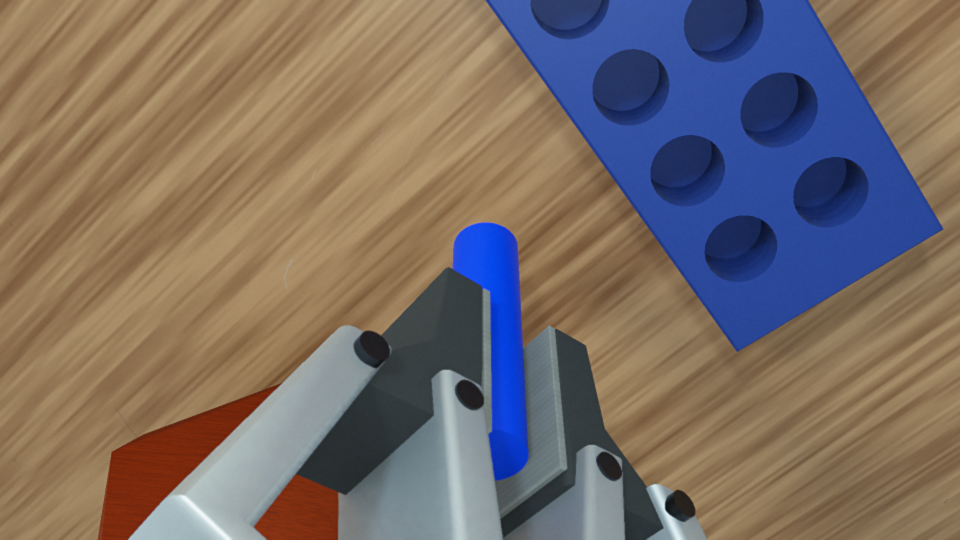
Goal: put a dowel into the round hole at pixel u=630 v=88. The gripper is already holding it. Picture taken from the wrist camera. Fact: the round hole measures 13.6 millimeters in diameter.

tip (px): [485, 248]
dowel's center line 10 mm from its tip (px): [485, 283]
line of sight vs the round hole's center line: 13 degrees
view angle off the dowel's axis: 39 degrees
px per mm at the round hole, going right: 5.7
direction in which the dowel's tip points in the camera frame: [0.00, -0.65, 0.76]
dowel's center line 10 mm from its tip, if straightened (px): [484, 268]
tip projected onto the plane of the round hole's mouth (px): [485, 244]

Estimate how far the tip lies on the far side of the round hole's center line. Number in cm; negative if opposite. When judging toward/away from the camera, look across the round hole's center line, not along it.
2.49

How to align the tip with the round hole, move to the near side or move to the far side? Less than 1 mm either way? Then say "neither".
near side

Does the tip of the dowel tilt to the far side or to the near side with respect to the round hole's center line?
near side

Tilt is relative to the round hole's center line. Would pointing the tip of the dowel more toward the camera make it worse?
Yes
